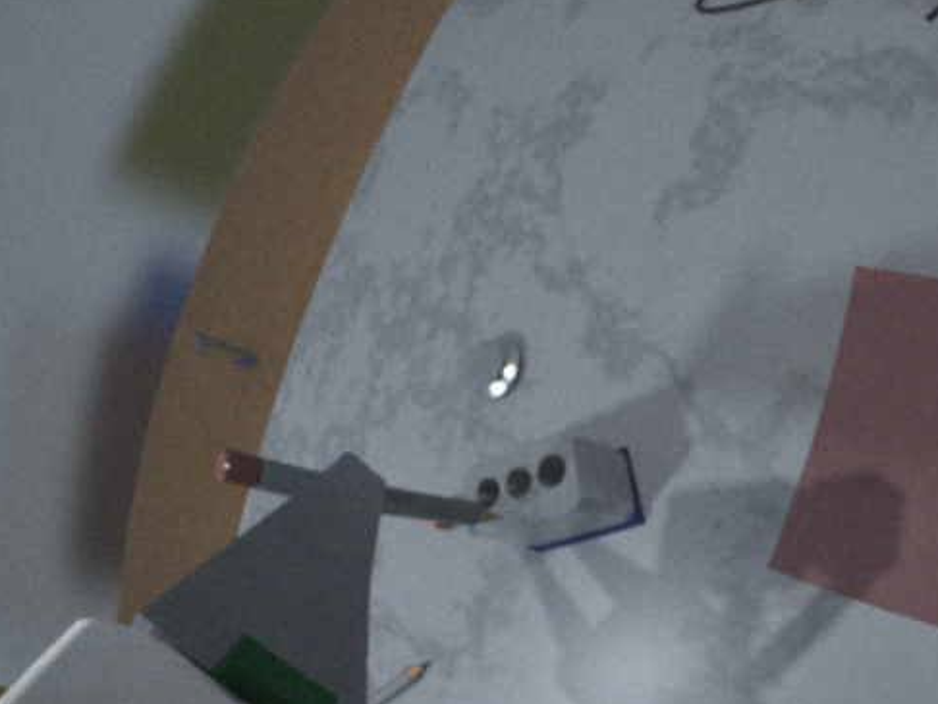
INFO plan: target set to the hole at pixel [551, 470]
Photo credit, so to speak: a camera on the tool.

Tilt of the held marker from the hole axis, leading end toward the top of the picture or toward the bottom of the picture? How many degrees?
up, 3°

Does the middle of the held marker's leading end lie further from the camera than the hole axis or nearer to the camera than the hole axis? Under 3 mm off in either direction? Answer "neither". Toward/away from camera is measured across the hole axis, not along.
further

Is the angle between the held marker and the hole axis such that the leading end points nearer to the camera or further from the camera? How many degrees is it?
further, 1°
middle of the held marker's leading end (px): (500, 517)
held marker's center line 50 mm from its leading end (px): (413, 505)
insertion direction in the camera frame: [0.63, 0.40, 0.66]
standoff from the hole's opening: 5.3 mm
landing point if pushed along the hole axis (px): (508, 519)
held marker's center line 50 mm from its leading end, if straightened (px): (414, 499)
